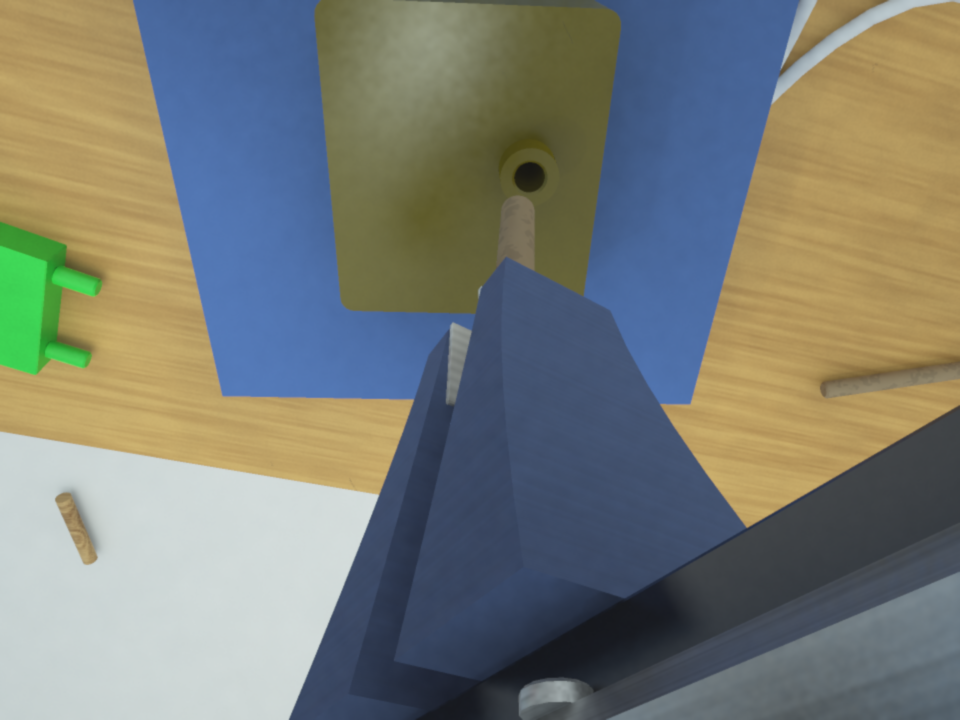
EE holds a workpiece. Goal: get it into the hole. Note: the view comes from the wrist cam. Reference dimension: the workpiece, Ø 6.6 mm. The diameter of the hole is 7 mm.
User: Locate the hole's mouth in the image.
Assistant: [529, 178]
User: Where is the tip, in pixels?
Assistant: [517, 209]
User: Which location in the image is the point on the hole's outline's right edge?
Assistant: [544, 174]
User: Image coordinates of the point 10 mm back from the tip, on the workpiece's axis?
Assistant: [516, 232]
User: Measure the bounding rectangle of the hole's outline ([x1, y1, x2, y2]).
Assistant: [514, 162, 545, 193]
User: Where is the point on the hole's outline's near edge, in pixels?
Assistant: [526, 163]
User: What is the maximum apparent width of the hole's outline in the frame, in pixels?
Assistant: 31 px
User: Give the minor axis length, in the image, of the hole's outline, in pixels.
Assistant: 30 px
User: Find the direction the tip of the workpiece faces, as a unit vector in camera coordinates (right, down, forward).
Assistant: [0.06, -0.61, 0.79]
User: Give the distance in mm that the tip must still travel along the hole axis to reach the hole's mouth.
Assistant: 18.6 mm
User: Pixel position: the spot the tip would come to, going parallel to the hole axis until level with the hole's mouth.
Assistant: [512, 180]
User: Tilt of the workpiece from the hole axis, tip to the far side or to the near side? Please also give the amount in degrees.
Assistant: near side, 3.0 deg
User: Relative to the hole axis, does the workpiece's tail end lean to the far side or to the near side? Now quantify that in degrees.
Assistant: far side, 3.0 deg
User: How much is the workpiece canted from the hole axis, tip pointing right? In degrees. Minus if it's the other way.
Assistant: 5.6
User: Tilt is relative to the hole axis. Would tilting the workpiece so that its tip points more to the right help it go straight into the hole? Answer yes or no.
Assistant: no
